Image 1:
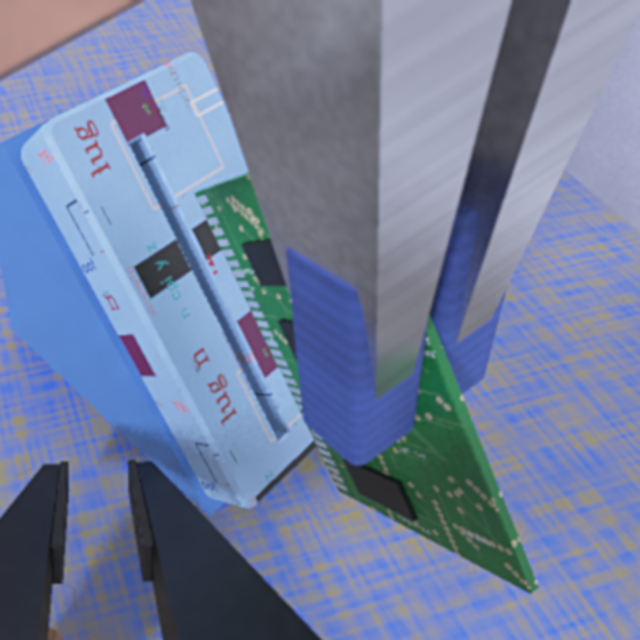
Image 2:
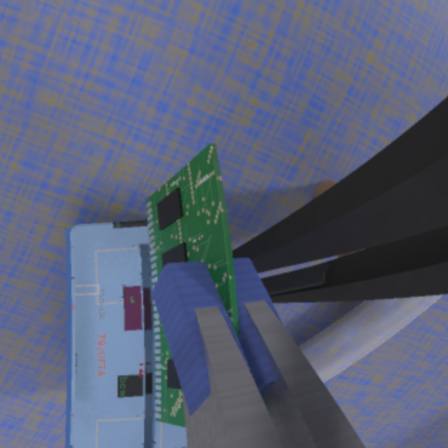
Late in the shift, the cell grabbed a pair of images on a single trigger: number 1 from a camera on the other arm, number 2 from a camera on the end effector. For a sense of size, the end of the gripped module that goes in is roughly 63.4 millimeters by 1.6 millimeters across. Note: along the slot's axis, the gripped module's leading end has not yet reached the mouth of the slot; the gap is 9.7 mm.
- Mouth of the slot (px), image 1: (215, 298)
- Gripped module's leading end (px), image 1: (274, 350)
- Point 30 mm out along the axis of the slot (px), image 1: (343, 275)
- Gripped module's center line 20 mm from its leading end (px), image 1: (343, 365)
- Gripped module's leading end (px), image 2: (155, 308)
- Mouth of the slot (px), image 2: (149, 349)
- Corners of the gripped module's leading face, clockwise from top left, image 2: (145, 203), (150, 203), (160, 415), (155, 416)
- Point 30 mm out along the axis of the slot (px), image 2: (165, 349)
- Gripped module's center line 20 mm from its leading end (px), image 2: (188, 298)
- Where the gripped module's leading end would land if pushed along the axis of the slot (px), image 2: (151, 310)
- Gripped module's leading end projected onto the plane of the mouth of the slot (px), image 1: (239, 352)

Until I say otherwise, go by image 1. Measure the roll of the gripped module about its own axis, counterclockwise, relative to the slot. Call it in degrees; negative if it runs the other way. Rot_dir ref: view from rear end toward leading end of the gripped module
0

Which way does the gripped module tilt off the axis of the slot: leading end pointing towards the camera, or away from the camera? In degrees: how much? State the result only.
Away, 14°

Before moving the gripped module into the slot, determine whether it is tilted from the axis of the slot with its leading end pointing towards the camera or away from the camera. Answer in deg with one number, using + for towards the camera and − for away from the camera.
-14

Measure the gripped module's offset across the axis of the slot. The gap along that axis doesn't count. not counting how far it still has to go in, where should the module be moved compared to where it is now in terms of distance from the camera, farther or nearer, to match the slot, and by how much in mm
nearer, 4.4 mm

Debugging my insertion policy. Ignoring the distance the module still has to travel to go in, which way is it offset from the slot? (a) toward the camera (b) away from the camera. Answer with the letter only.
b

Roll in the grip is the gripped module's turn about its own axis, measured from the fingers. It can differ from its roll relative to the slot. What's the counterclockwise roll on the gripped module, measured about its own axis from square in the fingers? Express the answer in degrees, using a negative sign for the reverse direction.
-1
